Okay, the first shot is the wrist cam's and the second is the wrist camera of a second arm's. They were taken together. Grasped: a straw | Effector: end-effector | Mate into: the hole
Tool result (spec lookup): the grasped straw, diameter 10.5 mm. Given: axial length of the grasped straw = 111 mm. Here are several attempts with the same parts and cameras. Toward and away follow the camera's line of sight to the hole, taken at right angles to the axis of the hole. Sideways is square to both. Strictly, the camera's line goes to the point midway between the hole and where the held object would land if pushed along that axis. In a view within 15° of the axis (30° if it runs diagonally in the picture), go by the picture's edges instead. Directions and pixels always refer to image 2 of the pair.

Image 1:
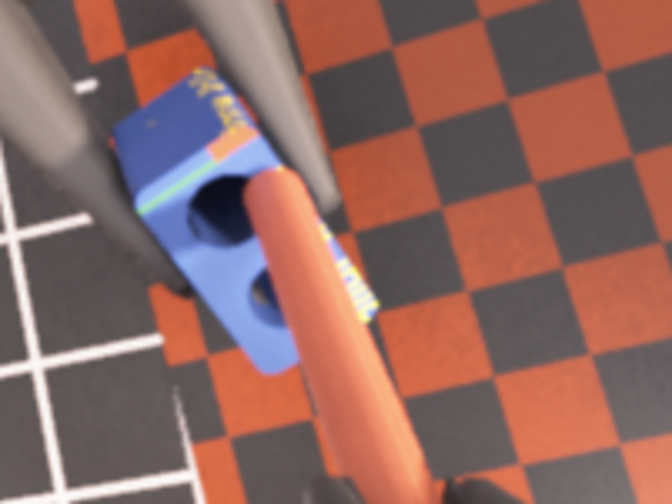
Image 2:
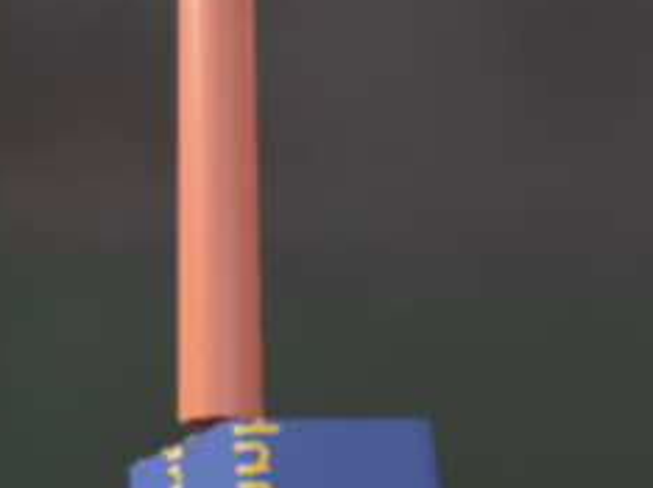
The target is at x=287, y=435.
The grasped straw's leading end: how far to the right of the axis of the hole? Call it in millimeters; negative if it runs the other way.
-8.3
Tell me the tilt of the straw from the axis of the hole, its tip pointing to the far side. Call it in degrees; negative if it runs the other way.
-2
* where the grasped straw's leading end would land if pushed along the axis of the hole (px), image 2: x=221, y=437
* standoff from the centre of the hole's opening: 1.9 mm

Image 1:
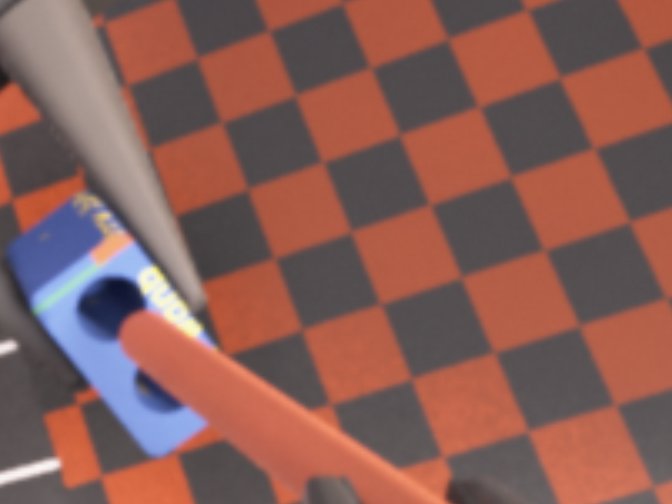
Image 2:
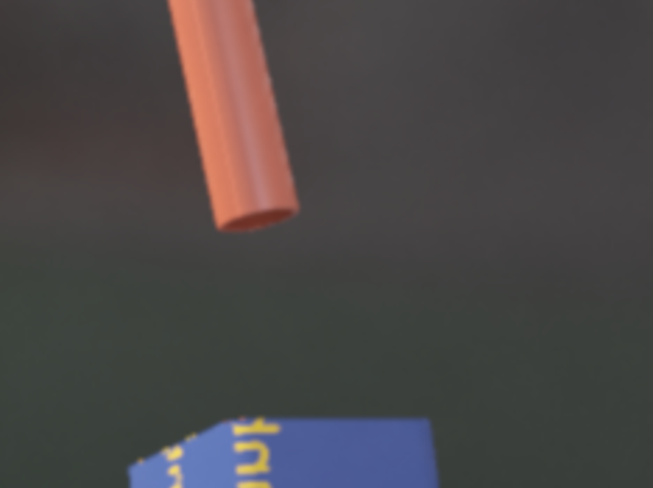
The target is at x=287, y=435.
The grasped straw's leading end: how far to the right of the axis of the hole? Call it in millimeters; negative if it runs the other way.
-1.0
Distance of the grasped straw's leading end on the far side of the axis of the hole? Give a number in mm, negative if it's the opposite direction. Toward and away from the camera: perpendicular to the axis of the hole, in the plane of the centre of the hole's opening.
-5.0
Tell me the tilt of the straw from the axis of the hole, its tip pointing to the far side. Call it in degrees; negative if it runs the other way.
+6
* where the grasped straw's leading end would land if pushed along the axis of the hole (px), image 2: x=279, y=430
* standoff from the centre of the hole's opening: 29.4 mm

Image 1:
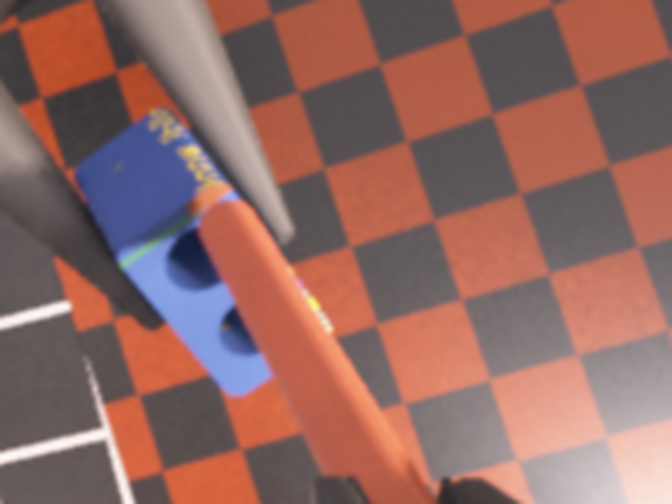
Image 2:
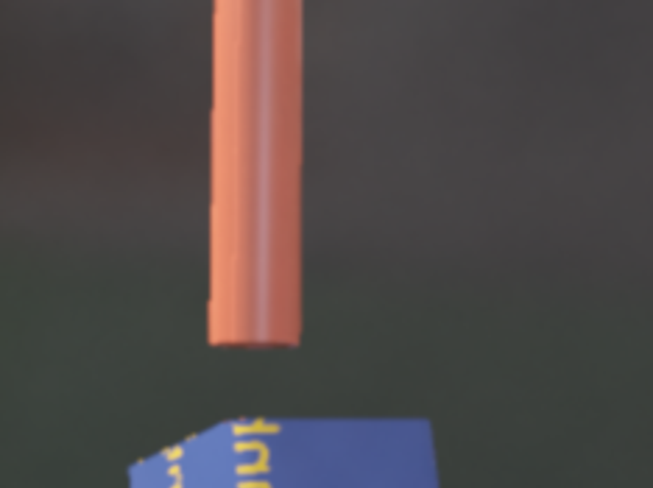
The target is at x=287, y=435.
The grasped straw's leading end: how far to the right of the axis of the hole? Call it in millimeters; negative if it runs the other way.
-2.9
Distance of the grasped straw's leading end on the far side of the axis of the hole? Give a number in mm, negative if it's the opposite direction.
-12.9
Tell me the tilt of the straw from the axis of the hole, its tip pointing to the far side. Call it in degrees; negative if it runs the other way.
+8
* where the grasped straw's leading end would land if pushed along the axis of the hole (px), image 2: x=262, y=422
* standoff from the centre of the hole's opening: 10.1 mm

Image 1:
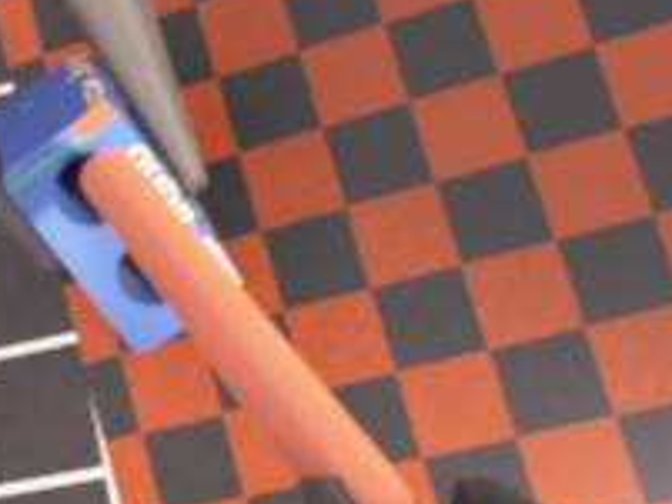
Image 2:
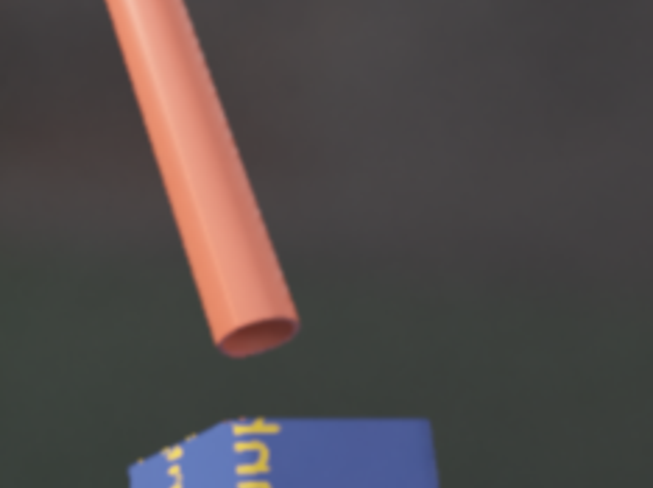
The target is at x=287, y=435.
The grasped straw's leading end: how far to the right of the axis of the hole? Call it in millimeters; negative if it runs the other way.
-2.4
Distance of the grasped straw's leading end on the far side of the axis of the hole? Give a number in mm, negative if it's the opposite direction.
-7.4
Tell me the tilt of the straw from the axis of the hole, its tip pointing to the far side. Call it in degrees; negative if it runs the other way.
-11
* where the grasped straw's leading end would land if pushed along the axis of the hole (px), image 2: x=267, y=428
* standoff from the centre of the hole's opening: 12.4 mm

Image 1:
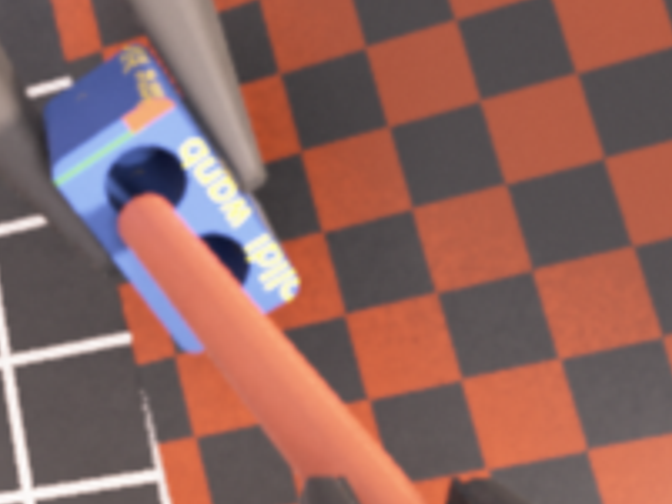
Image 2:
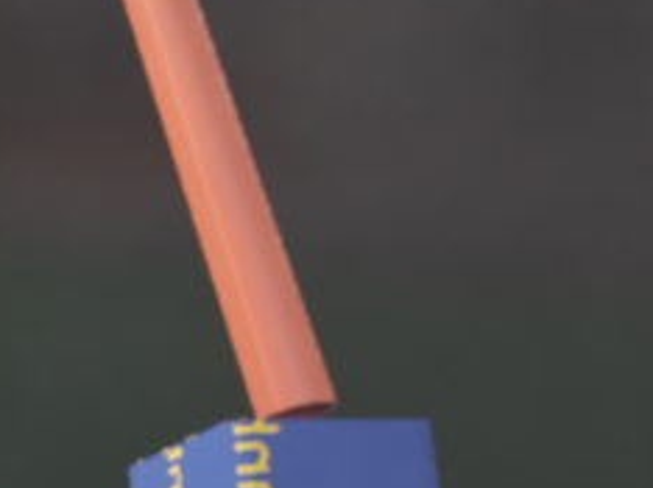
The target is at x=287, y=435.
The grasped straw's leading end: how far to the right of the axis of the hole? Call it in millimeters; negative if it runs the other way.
+1.6
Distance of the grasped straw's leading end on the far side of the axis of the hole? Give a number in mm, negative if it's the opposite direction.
+5.8
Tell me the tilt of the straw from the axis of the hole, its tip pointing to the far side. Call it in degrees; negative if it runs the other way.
-4
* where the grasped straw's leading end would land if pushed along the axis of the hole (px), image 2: x=300, y=441
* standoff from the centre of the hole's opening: 3.9 mm
